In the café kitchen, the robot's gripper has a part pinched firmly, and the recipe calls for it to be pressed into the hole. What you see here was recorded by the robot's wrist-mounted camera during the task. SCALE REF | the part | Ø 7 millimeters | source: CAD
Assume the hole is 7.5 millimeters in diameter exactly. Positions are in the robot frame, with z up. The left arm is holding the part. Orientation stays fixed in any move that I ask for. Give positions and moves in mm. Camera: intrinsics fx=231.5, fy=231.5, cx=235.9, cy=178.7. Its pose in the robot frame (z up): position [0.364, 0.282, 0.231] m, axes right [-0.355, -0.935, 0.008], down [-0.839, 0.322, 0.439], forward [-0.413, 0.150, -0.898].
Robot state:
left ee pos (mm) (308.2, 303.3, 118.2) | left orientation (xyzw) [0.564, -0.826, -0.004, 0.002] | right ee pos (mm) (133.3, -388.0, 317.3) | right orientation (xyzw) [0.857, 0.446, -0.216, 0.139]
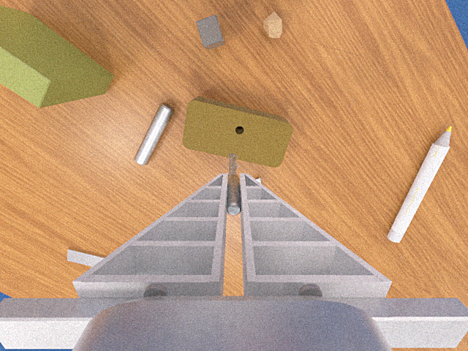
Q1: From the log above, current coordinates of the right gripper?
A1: (133.3, -388.0, 317.3)

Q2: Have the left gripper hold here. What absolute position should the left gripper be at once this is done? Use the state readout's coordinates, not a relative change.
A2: (308.2, 303.3, 118.2)
